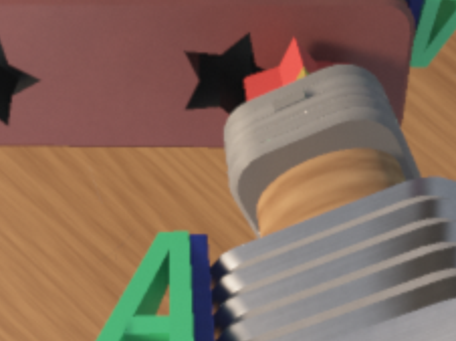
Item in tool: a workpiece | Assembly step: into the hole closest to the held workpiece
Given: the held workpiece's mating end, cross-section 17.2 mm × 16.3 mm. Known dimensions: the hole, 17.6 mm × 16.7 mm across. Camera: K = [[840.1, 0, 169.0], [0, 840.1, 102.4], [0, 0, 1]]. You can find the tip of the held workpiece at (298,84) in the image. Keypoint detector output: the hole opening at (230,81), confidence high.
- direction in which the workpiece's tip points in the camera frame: [-0.01, -0.53, 0.85]
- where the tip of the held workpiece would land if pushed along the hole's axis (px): (298,82)
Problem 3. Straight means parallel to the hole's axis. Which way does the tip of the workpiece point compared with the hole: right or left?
Left
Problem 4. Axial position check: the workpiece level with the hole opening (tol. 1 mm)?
yes
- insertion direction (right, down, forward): [0.04, -0.48, 0.88]
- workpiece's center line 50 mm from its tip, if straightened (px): (344,295)
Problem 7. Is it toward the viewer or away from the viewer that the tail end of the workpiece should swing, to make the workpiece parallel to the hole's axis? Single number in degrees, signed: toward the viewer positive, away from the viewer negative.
3
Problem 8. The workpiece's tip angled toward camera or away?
toward
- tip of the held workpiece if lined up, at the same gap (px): (230,83)
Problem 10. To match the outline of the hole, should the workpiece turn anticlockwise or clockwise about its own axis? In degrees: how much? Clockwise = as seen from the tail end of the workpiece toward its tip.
clockwise, 27 degrees
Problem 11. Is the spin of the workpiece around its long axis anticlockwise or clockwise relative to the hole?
anticlockwise
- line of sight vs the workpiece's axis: 32 degrees
